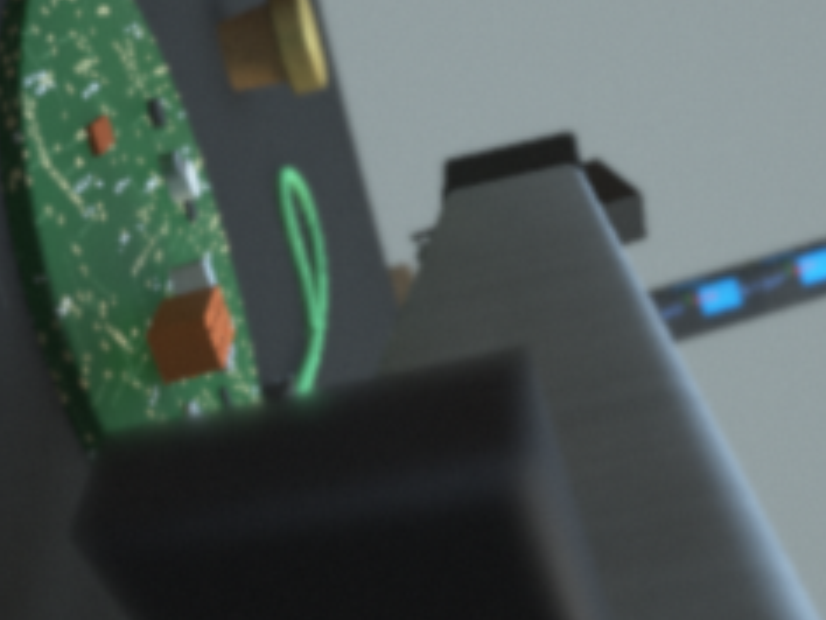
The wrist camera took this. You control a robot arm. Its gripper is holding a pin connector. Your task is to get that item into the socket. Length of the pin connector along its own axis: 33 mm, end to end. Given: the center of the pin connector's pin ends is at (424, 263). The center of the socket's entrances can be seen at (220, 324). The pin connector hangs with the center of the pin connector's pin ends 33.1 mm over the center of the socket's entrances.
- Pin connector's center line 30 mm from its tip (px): (605, 202)
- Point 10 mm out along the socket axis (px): (281, 308)
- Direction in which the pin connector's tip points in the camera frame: [-0.90, 0.31, -0.31]
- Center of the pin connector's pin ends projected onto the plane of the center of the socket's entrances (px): (212, 322)
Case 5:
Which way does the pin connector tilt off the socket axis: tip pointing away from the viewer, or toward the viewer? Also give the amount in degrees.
Toward, 11°
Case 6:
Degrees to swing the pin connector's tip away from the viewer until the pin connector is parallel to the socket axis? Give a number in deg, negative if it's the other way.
11
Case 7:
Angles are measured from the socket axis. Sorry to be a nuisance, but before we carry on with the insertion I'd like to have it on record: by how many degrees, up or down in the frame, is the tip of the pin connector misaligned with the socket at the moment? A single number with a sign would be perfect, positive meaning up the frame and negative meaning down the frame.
-3°
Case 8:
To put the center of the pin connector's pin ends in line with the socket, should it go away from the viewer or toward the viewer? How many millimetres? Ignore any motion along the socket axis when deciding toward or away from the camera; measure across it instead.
Unclear from this view: probably between 3.0 mm away and 14.0 mm away. A closer look or another angle would help.
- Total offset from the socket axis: 4.8 mm
